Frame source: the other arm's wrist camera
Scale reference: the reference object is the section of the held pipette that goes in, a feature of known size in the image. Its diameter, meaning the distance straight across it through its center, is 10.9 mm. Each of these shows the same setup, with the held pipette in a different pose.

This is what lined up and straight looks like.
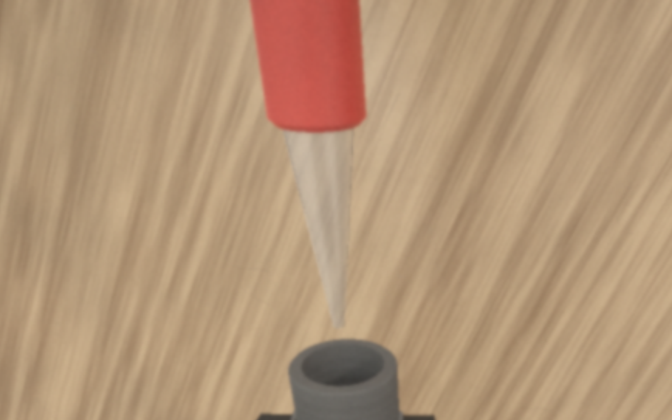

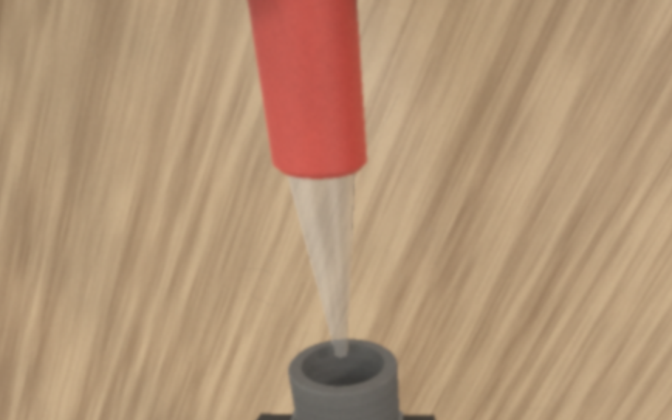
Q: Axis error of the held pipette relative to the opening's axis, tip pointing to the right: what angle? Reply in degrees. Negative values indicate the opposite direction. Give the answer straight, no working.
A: 0.2
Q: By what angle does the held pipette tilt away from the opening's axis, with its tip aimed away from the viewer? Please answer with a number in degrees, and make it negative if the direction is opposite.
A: 0.2
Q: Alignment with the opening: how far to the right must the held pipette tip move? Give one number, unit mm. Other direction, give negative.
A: 0.1
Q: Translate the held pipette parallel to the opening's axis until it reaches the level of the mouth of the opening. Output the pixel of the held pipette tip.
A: [342, 362]
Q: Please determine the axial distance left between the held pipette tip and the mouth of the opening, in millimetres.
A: 1.8

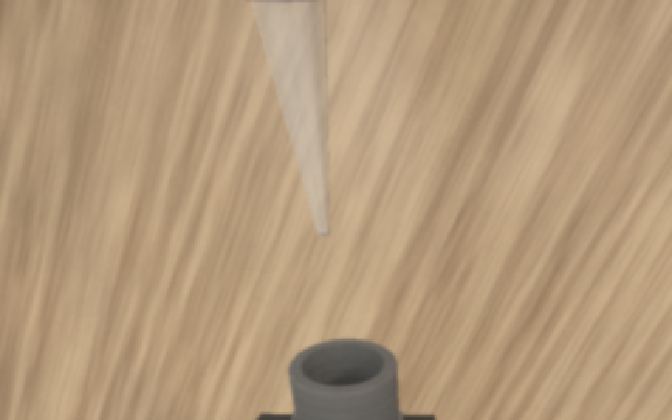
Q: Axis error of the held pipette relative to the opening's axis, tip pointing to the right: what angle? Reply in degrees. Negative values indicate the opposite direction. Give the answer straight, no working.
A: 2.3
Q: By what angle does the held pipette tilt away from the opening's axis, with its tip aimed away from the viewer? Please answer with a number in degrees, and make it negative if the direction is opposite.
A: -8.6
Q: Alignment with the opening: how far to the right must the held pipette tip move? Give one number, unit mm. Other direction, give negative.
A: 0.9
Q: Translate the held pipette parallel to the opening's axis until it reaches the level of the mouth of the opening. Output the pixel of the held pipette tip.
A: [337, 353]
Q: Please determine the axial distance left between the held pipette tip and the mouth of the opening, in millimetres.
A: 23.6

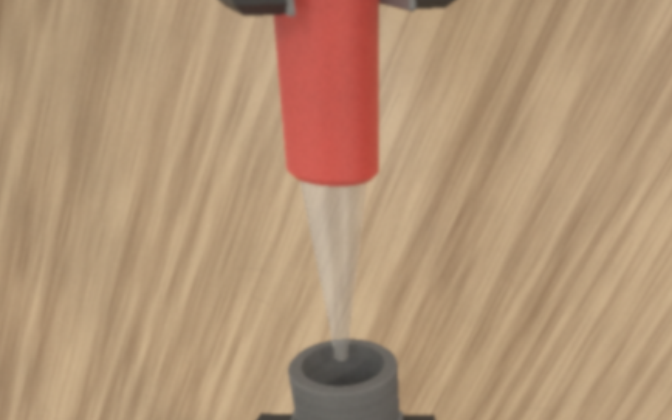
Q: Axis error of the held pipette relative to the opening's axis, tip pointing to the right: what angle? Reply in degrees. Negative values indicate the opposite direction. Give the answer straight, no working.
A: -3.1
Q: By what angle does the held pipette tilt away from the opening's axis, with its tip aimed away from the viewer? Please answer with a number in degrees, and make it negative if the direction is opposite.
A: -0.6
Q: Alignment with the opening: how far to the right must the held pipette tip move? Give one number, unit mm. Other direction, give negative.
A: 0.2
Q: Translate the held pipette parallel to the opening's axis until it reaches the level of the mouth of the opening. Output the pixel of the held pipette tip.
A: [341, 359]
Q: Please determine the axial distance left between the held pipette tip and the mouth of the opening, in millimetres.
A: 0.2

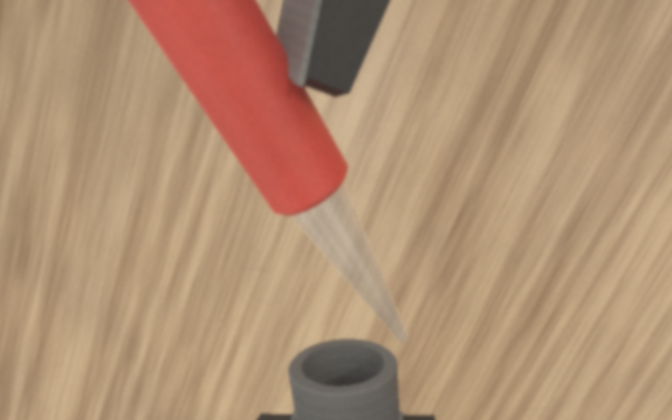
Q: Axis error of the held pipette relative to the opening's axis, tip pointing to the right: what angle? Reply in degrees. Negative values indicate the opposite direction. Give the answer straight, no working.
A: 25.6
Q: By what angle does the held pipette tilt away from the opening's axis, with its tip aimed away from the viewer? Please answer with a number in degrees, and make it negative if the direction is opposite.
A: 7.0
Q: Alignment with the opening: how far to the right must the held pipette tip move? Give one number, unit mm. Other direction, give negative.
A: -12.2
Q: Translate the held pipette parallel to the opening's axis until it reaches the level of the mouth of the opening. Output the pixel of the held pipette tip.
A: [403, 341]
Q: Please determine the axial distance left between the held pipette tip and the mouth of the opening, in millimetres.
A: 0.6

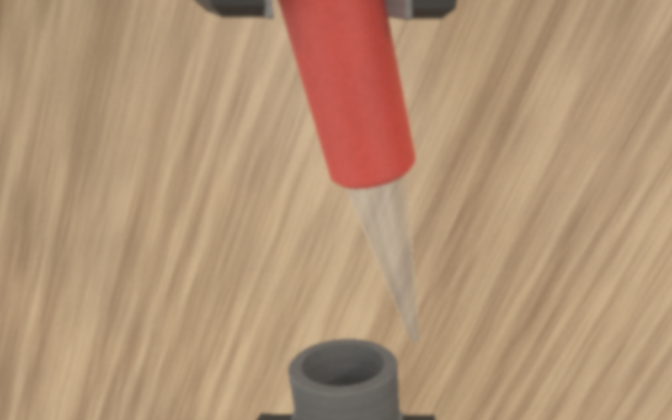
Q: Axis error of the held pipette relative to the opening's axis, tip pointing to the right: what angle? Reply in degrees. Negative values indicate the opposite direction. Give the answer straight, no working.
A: 11.0
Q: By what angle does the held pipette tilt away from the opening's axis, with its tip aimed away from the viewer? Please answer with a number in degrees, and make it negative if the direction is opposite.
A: 4.6
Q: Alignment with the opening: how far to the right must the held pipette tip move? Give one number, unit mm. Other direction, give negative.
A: -14.4
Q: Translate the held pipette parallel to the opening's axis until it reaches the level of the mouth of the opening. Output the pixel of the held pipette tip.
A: [414, 340]
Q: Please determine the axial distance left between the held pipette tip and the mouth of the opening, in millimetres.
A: 0.4

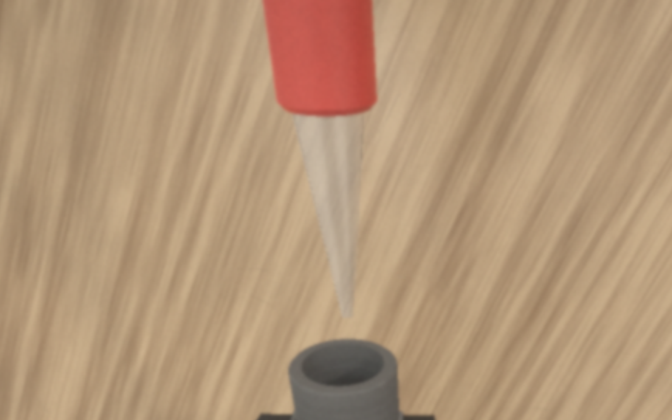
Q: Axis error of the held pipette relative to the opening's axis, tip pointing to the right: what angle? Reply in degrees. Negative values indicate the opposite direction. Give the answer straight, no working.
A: 0.0
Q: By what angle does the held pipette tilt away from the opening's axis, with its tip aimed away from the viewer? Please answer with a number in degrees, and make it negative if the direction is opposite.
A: 0.1
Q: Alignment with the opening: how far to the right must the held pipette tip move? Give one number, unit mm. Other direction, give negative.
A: -1.7
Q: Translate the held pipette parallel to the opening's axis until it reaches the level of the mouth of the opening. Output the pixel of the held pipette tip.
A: [352, 364]
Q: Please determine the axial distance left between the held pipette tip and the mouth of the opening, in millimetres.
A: 10.3

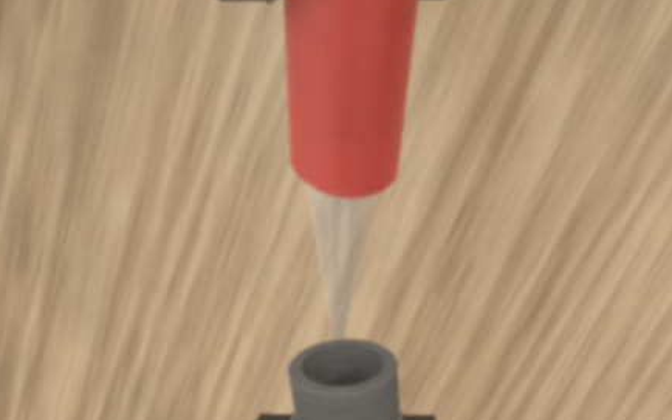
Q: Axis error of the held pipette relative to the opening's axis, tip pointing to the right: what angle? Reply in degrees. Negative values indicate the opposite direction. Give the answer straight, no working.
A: -5.6
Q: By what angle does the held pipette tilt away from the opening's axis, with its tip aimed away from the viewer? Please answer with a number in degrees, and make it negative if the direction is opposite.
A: 20.1
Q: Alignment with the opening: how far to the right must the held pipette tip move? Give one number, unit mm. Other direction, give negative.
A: 0.3
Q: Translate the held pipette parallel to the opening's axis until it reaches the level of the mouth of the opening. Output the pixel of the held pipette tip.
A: [341, 368]
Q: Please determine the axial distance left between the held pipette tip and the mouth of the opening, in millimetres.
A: 7.1
